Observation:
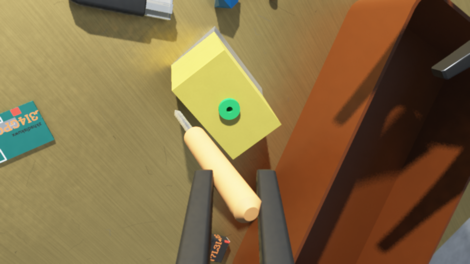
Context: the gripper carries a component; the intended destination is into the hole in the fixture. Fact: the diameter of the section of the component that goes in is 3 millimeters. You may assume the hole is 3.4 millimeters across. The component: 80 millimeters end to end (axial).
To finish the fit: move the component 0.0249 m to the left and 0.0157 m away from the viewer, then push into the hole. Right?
Not yet. That move goes the wrong way. Tilt the component's back end 13.2 degrees to the left, pivoting on its leading end. Shift the component 0.0249 m to the right and 0.0157 m away from the viewer. Then guide it straight in.

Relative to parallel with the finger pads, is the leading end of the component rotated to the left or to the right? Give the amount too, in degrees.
left, 22.0 degrees

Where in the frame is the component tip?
(175, 110)

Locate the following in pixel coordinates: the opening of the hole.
(229, 109)

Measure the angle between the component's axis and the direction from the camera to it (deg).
24.1 degrees

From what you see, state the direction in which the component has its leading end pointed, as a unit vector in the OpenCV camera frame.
[-0.37, -0.38, 0.85]

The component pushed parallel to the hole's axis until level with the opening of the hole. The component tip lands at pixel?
(174, 91)

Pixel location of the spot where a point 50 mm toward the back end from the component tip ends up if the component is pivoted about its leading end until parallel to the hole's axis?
(177, 168)
